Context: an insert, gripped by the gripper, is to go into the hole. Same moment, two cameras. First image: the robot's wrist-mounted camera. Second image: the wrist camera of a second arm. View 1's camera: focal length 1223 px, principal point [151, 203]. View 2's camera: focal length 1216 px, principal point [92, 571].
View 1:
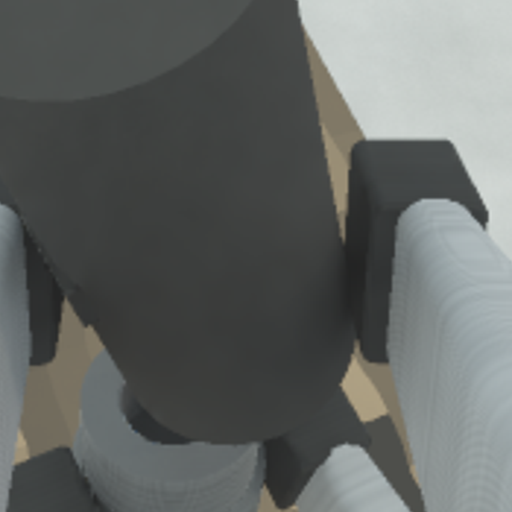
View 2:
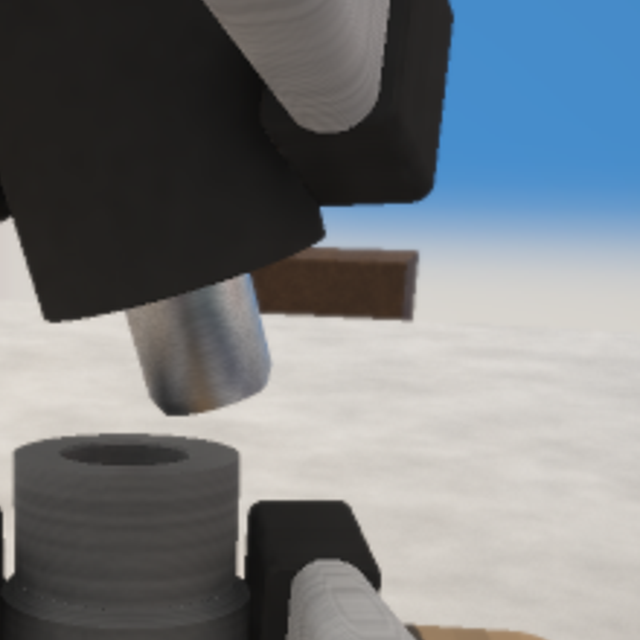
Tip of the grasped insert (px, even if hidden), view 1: [251, 372]
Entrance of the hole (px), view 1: [172, 398]
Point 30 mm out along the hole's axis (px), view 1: [182, 248]
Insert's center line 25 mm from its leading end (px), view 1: [215, 279]
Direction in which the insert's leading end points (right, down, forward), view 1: [0.22, 0.51, 0.83]
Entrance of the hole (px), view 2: [126, 452]
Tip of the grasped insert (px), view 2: [215, 397]
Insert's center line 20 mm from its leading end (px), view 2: [159, 193]
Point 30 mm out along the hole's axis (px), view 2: [128, 143]
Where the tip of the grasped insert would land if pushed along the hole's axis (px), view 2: [213, 460]
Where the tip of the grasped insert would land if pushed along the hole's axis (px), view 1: [247, 399]
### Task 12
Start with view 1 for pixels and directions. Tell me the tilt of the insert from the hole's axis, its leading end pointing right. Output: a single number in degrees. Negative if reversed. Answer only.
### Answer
+13
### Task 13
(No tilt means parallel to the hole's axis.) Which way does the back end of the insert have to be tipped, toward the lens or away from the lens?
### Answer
Away from the lens
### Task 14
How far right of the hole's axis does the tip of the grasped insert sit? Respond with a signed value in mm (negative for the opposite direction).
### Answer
+9.5
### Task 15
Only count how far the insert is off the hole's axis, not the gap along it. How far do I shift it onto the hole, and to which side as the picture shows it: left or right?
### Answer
9.5 mm to the left
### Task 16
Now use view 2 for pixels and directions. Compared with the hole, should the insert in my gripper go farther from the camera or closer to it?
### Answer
It should go farther from the camera.
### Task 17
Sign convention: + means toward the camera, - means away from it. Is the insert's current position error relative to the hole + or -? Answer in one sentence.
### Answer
The error is +.
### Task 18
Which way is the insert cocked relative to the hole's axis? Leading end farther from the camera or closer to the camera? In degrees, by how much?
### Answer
4° farther
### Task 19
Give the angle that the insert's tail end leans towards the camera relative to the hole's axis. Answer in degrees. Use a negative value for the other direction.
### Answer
+4
